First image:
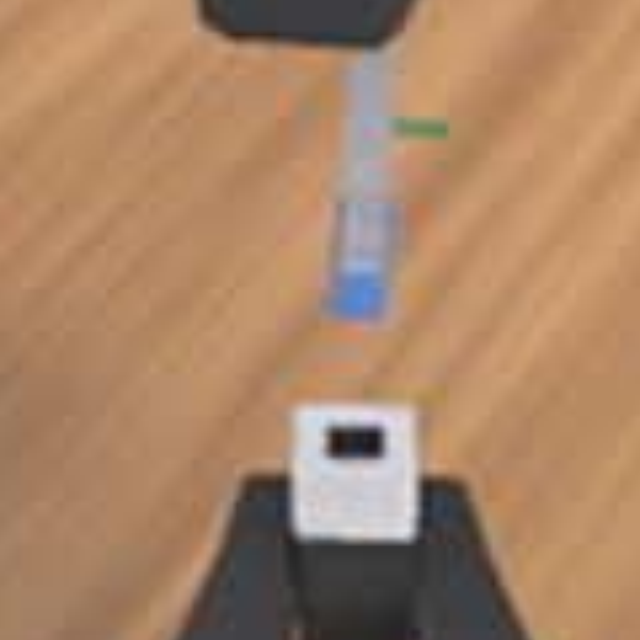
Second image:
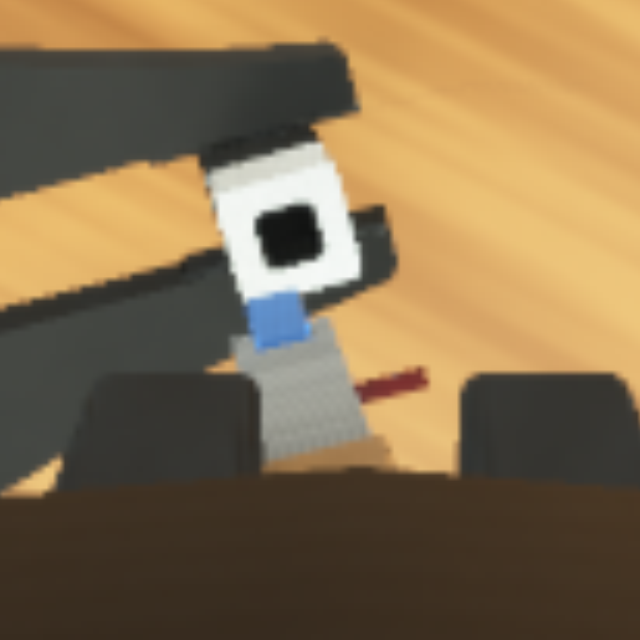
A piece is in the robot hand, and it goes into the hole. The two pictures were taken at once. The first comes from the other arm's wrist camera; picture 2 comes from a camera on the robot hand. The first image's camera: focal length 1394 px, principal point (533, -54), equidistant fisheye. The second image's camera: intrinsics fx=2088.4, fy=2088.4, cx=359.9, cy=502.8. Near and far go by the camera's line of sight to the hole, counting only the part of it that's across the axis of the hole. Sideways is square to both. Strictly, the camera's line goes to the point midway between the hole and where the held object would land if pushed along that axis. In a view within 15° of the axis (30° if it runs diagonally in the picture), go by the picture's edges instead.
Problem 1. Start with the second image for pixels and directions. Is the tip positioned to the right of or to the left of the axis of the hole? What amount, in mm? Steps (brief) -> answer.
Tip at (276, 318), hole at (289, 236)
Gap along the axis ≈ 14.7 mm
Pushed straight in, it lands at (250, 250)
Its miss has a component of 41.6 px to the left
Scale that way ≈ 13.55 px/mm
Offset = 41.6 / 13.55 = 3.1 mm
So: 3.1 mm left
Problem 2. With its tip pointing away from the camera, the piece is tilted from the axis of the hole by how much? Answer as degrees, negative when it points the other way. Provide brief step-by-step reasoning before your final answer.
If it were straight, the piece would be seen about 21° from end-on
It's seen about 23° from end-on
Its tail end leans 23 - 21 = 2° further from the camera, so its tip points nearer to the camera
So: -2
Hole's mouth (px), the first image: (355, 441)
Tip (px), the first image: (360, 305)
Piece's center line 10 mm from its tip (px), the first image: (366, 181)
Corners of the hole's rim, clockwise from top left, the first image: (327, 423), (383, 425), (384, 460), (325, 458)
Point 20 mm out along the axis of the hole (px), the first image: (358, 217)
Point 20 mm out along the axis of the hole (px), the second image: (331, 329)
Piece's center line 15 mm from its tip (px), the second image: (302, 408)
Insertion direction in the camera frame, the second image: [-0.16, -0.42, 0.89]
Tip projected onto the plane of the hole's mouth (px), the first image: (357, 467)
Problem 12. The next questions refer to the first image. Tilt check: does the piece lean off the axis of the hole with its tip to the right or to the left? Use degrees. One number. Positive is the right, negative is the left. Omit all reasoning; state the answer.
-1
